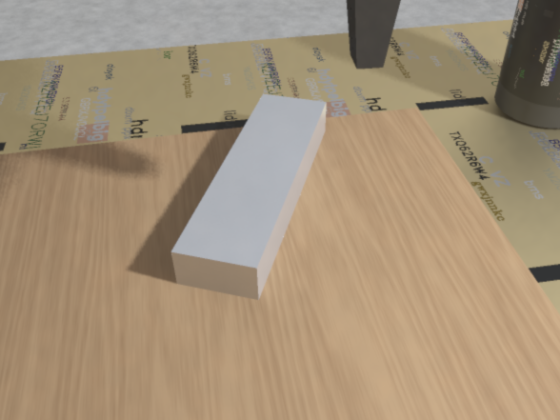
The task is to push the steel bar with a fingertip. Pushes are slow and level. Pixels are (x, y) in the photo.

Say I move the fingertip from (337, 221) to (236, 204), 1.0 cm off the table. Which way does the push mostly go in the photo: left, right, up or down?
left

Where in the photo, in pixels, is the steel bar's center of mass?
(261, 181)

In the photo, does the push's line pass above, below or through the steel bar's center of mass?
Below it

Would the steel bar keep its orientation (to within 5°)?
No
